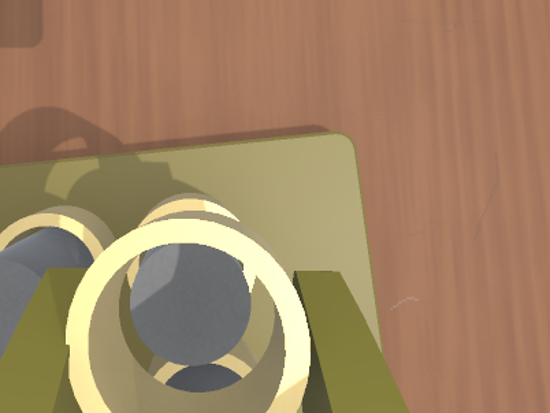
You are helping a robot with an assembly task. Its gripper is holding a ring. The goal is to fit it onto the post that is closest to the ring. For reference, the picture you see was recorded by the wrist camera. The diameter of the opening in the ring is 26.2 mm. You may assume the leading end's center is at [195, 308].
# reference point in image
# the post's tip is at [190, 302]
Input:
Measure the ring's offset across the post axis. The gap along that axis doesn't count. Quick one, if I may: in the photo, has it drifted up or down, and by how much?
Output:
Up, 2 mm
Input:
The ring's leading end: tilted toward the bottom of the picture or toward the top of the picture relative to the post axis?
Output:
Down
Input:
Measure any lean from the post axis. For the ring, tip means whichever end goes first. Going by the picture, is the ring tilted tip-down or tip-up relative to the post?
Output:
tip-down
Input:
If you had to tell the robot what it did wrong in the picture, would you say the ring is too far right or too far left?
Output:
I'd say it's too far right.
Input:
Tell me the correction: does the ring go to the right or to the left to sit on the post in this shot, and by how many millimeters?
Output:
To the left, 1 millimeter
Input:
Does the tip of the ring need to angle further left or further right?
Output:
Further left
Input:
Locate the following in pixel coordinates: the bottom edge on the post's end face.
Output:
[190, 365]
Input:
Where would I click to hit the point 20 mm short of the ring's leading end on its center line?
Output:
[185, 341]
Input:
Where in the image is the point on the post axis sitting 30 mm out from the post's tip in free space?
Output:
[189, 359]
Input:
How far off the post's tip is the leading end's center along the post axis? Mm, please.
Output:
Hard to tell from nearly end-on: about 2 to 14 mm. A look from the side would help.
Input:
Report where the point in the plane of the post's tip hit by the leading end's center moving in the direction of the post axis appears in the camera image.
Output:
[195, 291]
